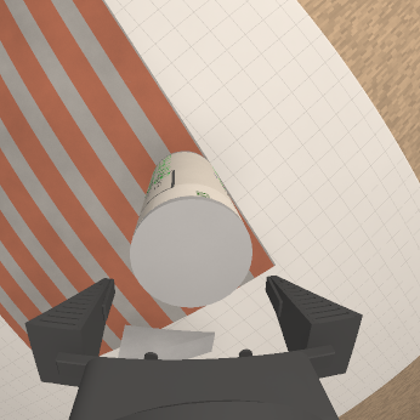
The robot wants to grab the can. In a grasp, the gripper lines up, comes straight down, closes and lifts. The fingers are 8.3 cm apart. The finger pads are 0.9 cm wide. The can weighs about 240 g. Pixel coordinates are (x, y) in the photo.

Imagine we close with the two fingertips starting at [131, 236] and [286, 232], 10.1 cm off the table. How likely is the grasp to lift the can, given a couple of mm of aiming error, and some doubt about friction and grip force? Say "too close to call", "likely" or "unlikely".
likely
